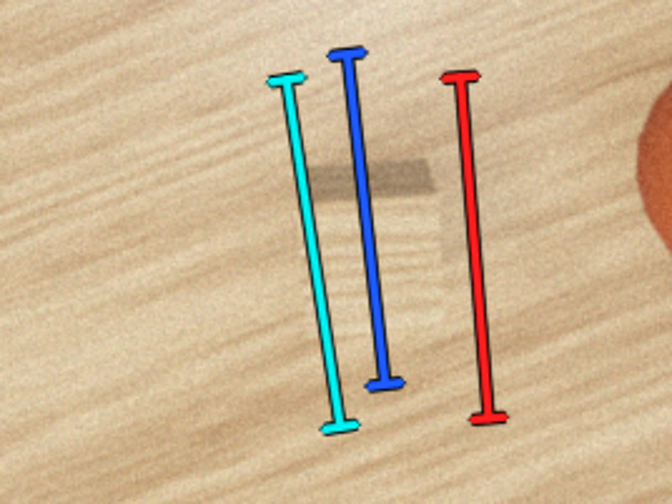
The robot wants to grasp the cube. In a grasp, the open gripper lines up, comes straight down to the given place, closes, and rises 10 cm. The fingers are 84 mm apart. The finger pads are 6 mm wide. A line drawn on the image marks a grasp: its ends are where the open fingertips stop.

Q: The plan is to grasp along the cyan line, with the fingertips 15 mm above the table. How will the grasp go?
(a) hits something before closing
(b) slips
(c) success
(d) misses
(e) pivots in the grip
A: c
